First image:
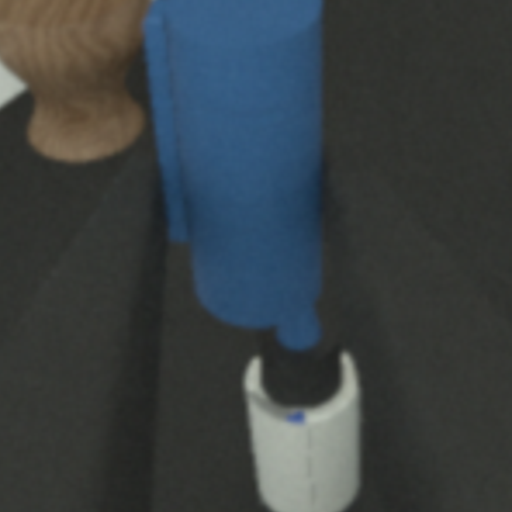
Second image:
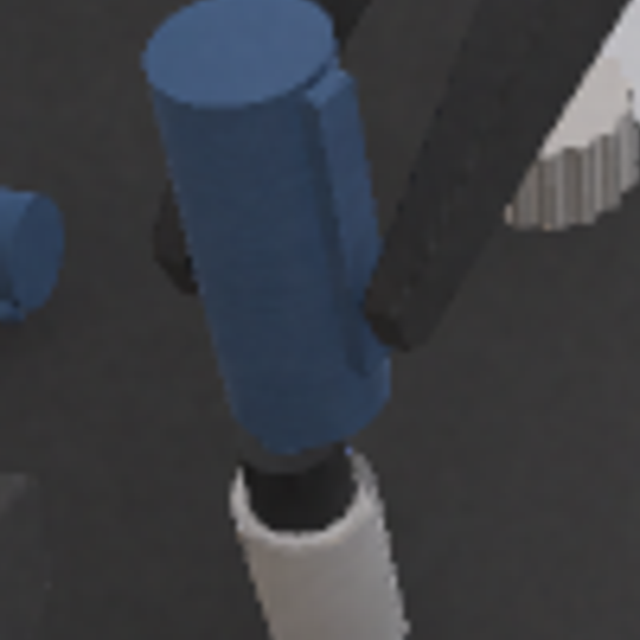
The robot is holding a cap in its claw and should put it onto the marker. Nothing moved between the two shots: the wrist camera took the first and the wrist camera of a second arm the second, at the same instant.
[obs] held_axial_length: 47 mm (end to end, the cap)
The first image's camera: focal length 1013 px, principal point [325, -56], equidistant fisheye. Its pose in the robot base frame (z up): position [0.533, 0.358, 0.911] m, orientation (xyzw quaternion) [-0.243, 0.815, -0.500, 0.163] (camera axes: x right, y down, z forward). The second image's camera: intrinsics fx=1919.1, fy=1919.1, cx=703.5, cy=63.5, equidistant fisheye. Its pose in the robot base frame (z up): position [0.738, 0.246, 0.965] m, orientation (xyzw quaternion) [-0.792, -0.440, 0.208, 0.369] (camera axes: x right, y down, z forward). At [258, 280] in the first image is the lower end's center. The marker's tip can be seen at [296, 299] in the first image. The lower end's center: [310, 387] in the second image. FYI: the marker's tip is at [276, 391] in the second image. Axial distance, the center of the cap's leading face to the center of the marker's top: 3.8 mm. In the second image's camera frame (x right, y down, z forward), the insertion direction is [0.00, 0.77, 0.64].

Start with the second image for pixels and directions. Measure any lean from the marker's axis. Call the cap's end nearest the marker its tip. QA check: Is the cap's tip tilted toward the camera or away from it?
The tip is tilted 2.3° toward the camera.
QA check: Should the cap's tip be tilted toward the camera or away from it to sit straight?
The tip should be tilted 2.3° away from the camera.
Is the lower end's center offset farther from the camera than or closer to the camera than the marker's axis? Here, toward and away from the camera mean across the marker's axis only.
closer
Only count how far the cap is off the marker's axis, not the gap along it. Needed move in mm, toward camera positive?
-3.9 mm
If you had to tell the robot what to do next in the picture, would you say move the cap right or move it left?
I'd say move it left.
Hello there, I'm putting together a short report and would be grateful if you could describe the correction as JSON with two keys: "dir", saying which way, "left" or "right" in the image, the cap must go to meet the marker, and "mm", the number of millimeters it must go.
{"dir": "left", "mm": 3.7}
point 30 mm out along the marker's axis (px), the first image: [287, 137]
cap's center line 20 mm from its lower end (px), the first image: [252, 177]
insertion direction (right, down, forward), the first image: [0.02, 0.89, 0.45]
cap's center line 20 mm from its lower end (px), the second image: [281, 254]
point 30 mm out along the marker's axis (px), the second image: [230, 199]
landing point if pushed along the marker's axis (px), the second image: [315, 409]
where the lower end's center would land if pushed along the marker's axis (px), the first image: [260, 298]
